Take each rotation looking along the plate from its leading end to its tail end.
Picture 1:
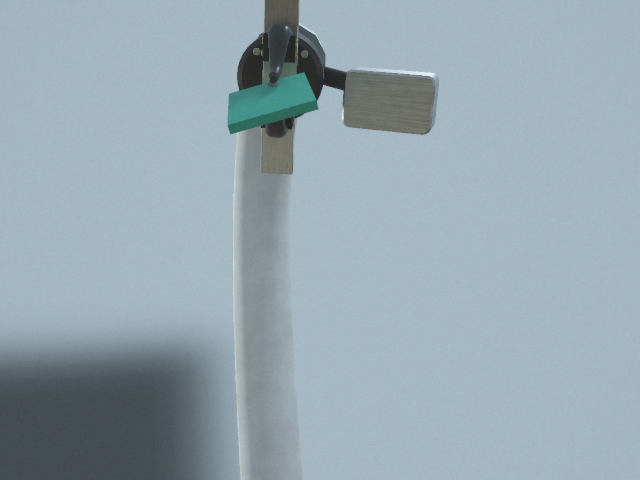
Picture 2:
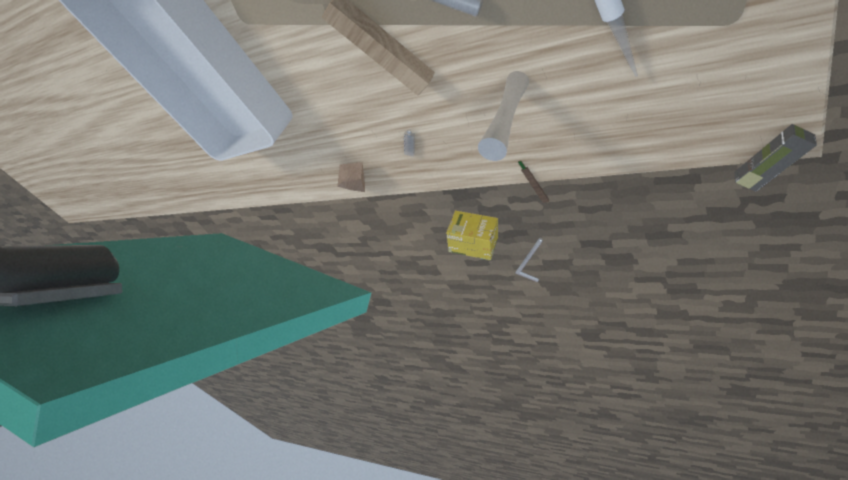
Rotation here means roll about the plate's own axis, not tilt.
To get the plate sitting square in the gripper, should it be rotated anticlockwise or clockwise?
clockwise
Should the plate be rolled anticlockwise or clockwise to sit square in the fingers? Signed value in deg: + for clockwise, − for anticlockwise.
18
